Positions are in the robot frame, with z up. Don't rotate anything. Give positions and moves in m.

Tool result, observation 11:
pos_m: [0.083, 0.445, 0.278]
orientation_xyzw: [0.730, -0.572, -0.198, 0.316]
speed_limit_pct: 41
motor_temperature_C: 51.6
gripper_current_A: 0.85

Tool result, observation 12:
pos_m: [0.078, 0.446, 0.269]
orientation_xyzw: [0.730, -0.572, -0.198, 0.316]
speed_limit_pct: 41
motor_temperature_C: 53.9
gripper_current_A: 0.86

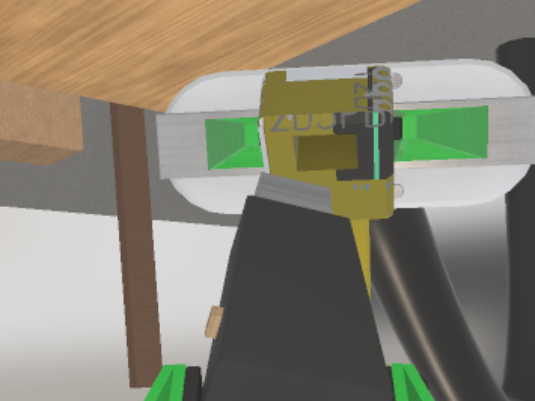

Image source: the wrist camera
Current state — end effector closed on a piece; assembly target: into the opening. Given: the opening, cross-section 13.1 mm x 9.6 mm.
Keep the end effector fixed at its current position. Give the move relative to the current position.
[0.000, 0.000, 0.000]
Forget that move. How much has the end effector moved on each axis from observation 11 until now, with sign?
[-0.005, 0.001, -0.009]
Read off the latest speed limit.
41%
